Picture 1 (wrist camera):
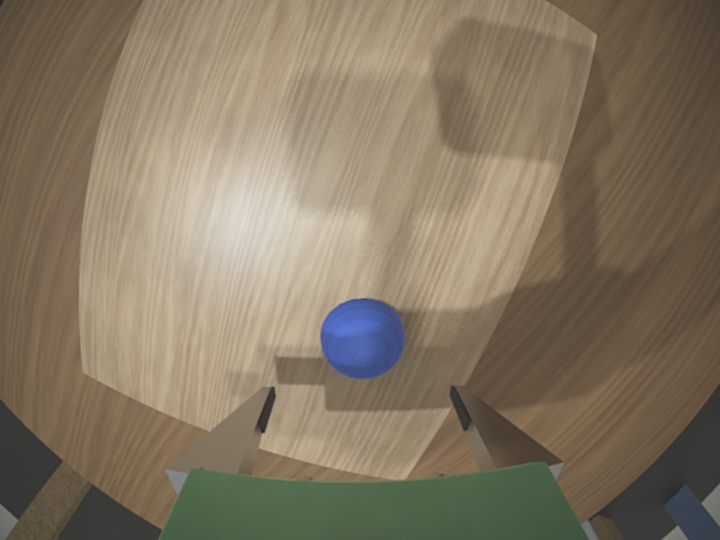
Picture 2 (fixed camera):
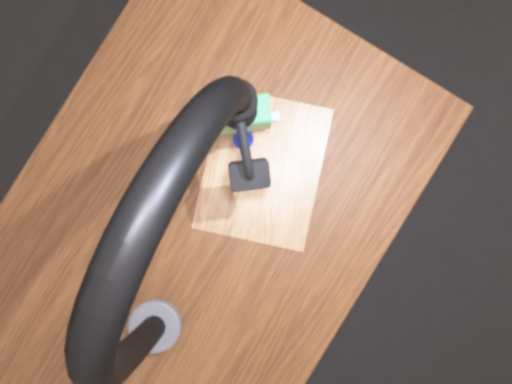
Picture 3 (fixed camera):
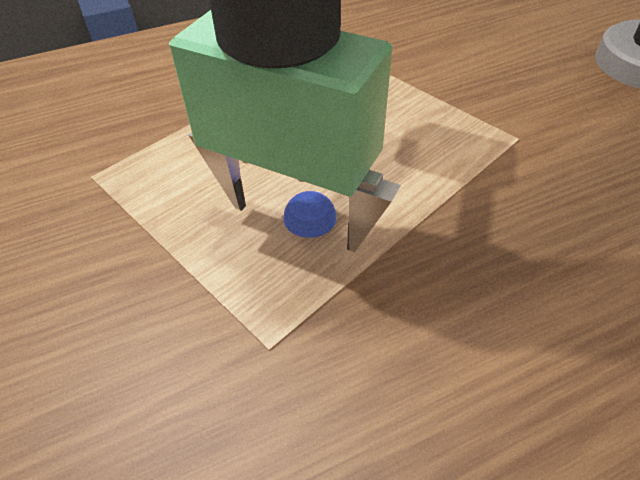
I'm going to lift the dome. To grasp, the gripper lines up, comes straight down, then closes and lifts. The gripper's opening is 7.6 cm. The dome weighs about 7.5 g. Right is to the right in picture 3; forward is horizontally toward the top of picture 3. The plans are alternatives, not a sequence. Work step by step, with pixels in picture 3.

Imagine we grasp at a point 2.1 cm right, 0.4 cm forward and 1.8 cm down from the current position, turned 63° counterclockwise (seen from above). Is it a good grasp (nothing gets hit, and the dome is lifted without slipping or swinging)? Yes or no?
Open fingertips: (279, 268) and (370, 215)
Their height above the table: -0.6 cm
Way in: a finger hits the table at (368, 207).
Answer: No

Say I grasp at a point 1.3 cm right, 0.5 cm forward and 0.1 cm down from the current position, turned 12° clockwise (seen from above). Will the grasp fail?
Open fingertips: (271, 196) and (362, 249)
Their height above the table: 1.1 cm
Way in: clear.
The fingers overlap it by 0.6 cm from their tips.
They meet a corner or a slope.
That's too steep for friction to hold.
Answer: Yes
